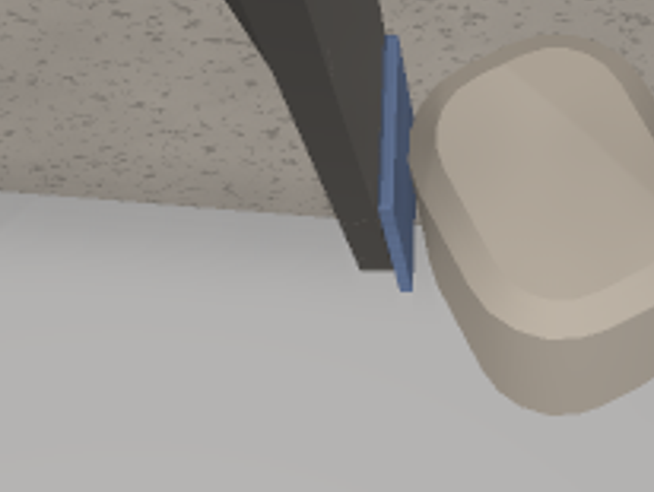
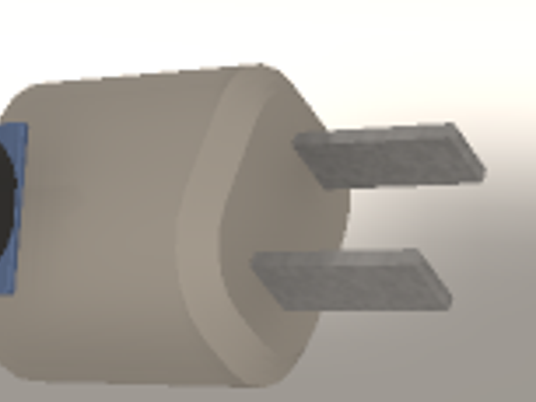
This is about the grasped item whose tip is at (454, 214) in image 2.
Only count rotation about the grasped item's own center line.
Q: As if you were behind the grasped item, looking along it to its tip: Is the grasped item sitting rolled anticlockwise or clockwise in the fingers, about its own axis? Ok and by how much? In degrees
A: anticlockwise, 27.9°
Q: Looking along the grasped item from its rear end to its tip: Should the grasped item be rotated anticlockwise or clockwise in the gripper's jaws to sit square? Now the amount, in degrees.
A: clockwise, 27.9°
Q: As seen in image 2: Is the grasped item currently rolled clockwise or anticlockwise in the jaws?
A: clockwise
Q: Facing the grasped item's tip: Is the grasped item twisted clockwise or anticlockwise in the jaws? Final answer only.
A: clockwise
